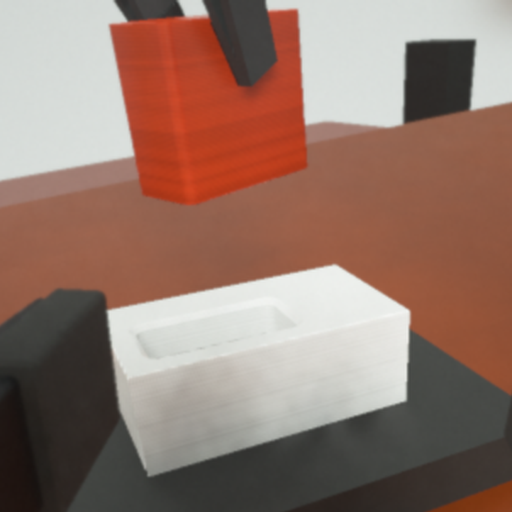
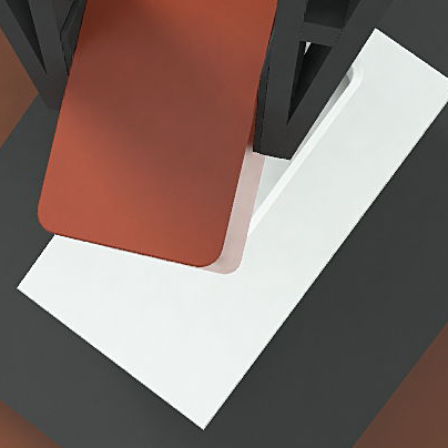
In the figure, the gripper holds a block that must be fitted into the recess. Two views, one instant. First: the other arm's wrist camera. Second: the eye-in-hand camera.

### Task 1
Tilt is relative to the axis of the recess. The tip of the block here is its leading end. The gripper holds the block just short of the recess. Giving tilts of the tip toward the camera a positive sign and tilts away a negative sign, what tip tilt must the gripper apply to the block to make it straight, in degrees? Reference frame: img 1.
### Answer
+2°
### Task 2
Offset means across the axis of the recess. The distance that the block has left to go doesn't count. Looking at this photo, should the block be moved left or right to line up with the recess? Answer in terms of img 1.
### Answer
It should be moved left.
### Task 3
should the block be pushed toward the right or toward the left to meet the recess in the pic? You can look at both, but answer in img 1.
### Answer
toward the left
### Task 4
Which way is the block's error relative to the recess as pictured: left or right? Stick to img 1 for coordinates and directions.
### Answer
Right
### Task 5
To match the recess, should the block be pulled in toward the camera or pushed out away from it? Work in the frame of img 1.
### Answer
Pulled in
